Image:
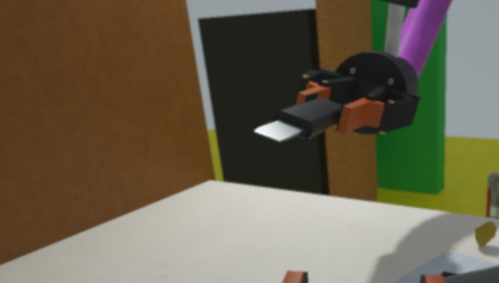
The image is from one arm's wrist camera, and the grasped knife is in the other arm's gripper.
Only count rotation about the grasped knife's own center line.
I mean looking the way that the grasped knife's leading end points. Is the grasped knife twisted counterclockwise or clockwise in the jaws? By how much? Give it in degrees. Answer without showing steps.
counterclockwise, 3 degrees
